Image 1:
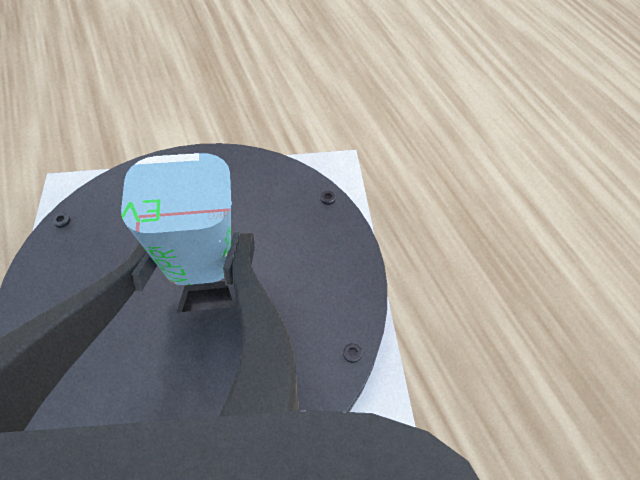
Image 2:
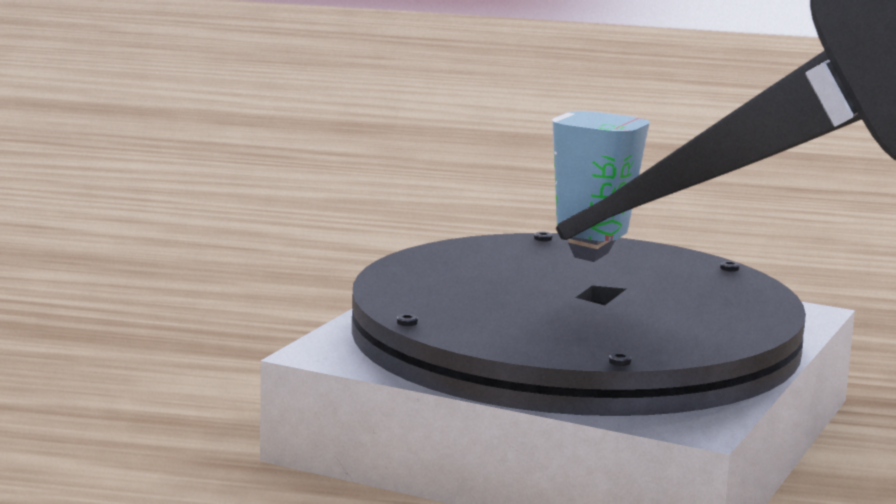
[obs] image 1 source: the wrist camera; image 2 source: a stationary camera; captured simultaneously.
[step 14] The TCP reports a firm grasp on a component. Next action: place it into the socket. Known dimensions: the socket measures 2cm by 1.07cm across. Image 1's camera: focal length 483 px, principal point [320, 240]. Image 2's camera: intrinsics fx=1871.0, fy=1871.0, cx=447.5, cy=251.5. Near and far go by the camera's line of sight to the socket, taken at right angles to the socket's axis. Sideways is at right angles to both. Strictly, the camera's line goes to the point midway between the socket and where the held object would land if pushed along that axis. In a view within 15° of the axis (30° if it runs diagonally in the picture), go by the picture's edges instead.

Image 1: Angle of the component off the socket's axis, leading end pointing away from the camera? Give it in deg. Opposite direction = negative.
1.0

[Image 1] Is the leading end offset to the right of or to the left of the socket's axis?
right

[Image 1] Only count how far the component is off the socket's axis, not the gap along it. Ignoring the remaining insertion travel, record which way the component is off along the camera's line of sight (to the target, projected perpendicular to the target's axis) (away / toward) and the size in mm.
Away, 3.6 mm

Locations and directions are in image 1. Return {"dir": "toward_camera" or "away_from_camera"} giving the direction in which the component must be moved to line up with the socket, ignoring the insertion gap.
{"dir": "toward_camera"}

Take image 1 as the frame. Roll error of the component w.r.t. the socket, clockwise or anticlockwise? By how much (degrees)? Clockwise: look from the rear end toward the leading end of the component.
1.2 degrees anticlockwise

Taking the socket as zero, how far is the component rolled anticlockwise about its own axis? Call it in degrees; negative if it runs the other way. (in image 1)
1.2

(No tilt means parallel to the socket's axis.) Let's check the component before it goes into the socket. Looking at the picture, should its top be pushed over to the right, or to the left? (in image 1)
Left

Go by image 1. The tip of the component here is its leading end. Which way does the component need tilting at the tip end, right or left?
Right

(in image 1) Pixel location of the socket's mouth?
[205, 295]

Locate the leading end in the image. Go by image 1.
[201, 269]

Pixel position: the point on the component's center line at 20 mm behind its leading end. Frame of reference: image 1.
[191, 236]

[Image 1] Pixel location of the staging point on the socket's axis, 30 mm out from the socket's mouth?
[186, 250]

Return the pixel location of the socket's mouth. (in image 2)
[599, 294]

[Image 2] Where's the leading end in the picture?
[590, 255]

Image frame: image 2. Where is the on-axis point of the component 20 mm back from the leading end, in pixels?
[595, 192]

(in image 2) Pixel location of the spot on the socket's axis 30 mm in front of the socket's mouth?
[605, 199]

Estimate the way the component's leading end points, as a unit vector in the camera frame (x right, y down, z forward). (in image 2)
[-0.06, 0.97, 0.25]

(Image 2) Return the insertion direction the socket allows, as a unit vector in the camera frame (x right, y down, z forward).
[-0.04, 0.96, 0.28]

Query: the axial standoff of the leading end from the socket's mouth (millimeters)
11.4

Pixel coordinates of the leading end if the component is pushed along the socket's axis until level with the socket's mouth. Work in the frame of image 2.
[588, 291]

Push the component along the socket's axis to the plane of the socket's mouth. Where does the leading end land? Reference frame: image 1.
[208, 285]
